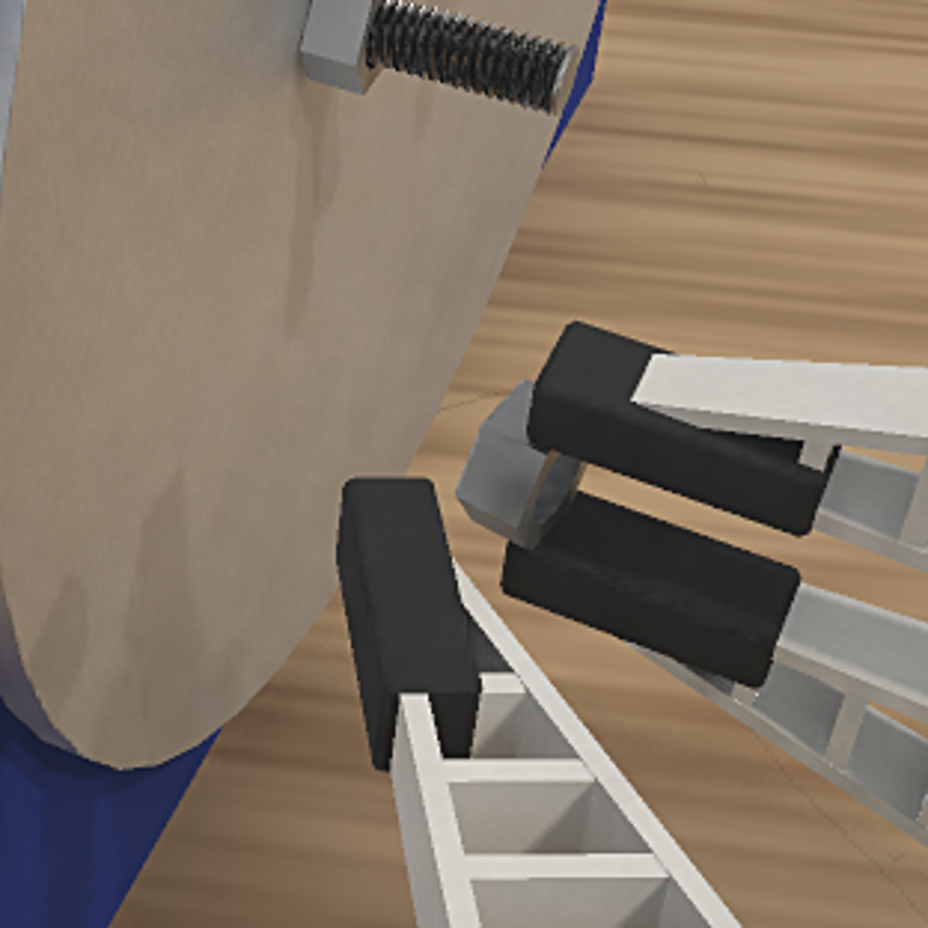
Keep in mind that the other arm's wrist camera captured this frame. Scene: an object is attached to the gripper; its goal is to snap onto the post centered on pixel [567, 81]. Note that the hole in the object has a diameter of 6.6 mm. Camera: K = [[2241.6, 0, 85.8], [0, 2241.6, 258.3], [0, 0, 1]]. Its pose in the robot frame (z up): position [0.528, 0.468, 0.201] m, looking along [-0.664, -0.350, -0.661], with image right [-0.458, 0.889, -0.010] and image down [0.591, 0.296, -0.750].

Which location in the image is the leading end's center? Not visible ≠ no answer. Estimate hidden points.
(494, 448)
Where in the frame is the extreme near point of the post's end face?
(562, 77)
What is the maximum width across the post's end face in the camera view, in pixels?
74 px
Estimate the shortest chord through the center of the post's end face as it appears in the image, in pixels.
13 px
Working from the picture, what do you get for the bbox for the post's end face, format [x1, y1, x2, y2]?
[555, 46, 580, 117]
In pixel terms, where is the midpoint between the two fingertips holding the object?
(533, 459)
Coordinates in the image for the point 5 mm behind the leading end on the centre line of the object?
(557, 480)
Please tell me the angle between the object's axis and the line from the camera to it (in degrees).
72.3 deg
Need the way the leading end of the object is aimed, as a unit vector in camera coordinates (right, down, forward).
[-0.78, -0.40, 0.49]
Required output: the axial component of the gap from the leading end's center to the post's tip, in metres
0.0068 m
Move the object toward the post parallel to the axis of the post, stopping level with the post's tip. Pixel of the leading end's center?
(403, 417)
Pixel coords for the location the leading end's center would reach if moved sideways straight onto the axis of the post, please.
(651, 105)
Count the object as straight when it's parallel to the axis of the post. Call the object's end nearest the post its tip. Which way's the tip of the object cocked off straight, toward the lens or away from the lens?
Away
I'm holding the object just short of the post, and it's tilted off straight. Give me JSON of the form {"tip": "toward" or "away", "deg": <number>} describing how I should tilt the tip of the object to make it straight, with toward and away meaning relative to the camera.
{"tip": "toward", "deg": 9.3}
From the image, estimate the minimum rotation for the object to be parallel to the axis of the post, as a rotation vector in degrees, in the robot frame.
[-1, 0, 12]
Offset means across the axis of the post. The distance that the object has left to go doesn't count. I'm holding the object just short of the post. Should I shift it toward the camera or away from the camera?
I should shift it away from the camera.
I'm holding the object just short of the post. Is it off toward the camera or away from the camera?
It's off toward the camera.
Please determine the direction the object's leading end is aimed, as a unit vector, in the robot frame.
[-0.20, -0.98, -0.01]
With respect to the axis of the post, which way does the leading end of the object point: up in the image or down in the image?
Up
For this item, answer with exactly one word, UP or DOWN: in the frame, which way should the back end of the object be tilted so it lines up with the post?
UP
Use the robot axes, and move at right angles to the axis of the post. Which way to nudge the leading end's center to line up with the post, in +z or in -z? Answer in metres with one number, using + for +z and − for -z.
+0.0068
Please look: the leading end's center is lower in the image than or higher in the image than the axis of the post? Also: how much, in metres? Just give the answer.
Lower, 0.0275 m
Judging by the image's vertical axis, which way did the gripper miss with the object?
Down
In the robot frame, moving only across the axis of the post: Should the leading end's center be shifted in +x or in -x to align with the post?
-x
